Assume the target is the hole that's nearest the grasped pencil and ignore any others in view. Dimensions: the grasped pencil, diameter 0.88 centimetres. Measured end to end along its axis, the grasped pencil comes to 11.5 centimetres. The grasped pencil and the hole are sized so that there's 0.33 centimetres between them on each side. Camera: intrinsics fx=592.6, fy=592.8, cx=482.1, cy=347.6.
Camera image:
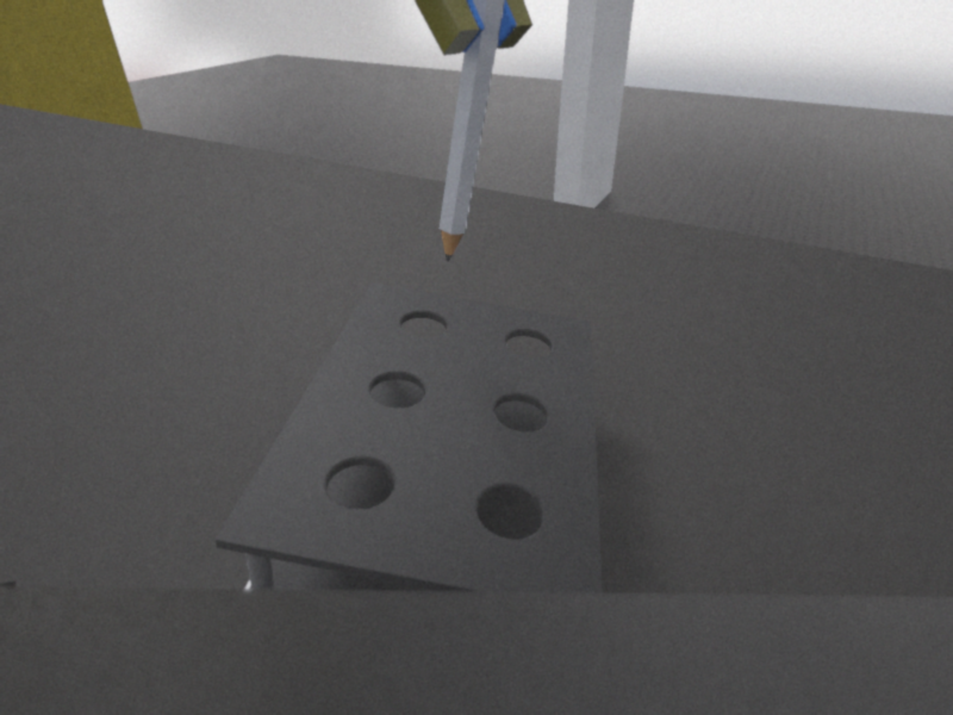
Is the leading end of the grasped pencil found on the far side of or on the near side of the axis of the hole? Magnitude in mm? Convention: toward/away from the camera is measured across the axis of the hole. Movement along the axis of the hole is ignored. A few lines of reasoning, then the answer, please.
Leading end at (447, 260), hole at (424, 323)
Gap along the axis ≈ 23.8 mm
Pushed straight in, it lands at (440, 325)
Its miss has a component of 0.4 px to the near side
Scale that way ≈ 1.66 px/mm
Offset = 0.4 / 1.66 = 0.2 mm
So: near side, 0.2 mm

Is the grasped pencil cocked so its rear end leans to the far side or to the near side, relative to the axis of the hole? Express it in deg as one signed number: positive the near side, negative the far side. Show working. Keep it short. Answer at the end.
If it were straight, the grasped pencil would be seen about 63° from end-on
It's seen about 64° from end-on
Its rear end leans 64 - 63 = 1° to the far side, so its leading end points to the near side
So: -1

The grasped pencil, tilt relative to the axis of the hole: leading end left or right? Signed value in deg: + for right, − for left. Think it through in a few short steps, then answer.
Leading end at (447, 260)
50 mm back along its center line: (474, 87)
If it were straight, that would be at (466, 86)
The difference has a component of 8.7 px right
At about 3.88 px/mm, that's 8.7 / 3.88 = 2.2 mm
Its rear end leans asin(2.2 / 50) = 3° that way, so its leading end points left
So: -3

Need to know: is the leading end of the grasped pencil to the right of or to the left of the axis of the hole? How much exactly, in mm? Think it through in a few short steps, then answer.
Leading end at (447, 260), hole at (424, 323)
Gap along the axis ≈ 23.8 mm
Pushed straight in, it lands at (440, 325)
Its miss has a component of 16.8 px right
Scale that way ≈ 3.06 px/mm
Offset = 16.8 / 3.06 = 5.5 mm
So: right, 5.5 mm

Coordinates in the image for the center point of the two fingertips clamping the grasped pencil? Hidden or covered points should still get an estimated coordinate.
(489, 39)

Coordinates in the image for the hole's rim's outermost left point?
(400, 321)

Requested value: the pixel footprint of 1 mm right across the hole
3.1

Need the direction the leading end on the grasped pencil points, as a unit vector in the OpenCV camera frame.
[-0.17, 0.81, 0.56]
